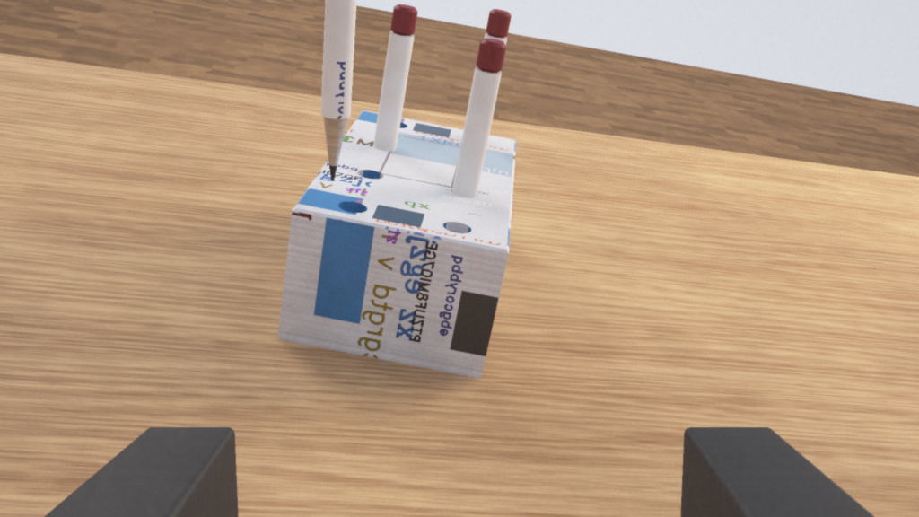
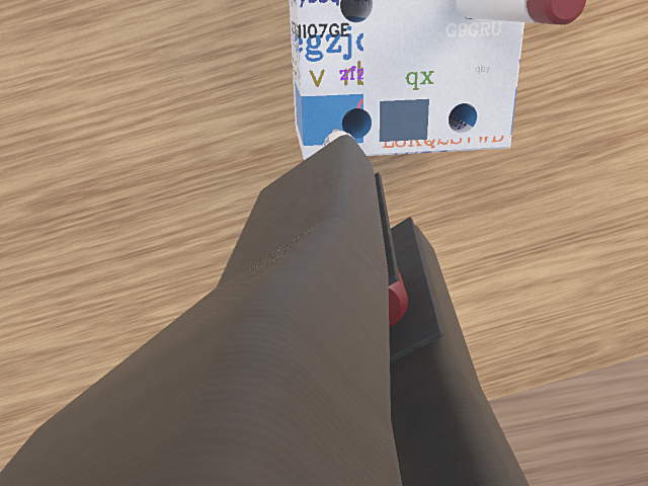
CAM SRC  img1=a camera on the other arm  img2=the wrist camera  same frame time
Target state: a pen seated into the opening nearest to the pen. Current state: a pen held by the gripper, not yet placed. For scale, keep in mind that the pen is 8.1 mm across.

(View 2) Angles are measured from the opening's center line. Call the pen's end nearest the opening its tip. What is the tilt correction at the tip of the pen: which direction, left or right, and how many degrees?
Left, 4°

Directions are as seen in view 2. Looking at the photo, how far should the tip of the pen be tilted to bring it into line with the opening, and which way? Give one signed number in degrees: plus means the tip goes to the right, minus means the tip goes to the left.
-4°

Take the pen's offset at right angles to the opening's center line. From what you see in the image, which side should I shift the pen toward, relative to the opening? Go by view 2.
The right
